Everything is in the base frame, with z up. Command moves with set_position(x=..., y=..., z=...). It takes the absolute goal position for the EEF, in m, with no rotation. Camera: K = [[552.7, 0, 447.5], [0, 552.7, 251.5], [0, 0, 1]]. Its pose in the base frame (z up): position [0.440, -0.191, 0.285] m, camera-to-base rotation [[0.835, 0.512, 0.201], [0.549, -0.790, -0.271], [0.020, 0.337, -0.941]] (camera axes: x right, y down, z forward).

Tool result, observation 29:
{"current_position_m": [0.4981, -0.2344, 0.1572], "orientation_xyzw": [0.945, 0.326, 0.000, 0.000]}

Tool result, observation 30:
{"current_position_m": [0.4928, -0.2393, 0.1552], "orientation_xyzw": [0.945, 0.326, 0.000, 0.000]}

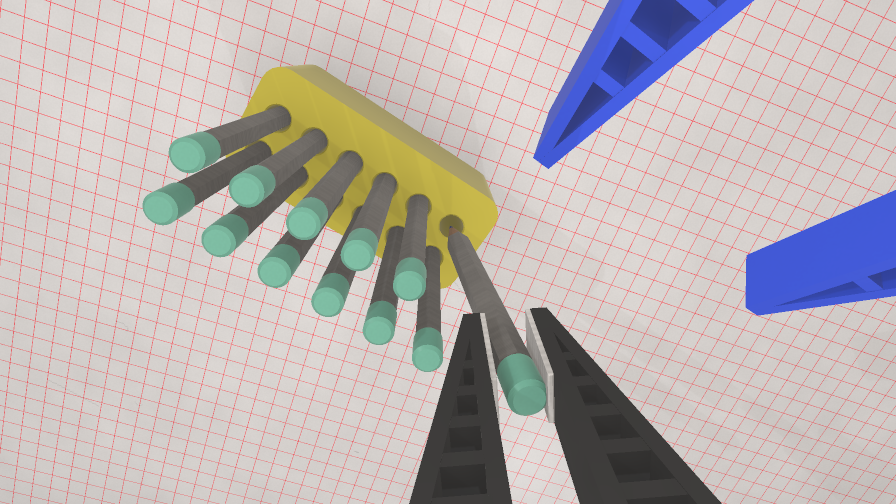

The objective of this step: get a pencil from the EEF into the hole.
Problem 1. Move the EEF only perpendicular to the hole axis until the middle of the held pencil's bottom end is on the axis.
set_position(x=0.4932, y=-0.2394, z=0.1552)

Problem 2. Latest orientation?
[0.945, 0.326, 0.000, 0.000]

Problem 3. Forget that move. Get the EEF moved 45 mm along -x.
set_position(x=0.4478, y=-0.2393, z=0.1552)
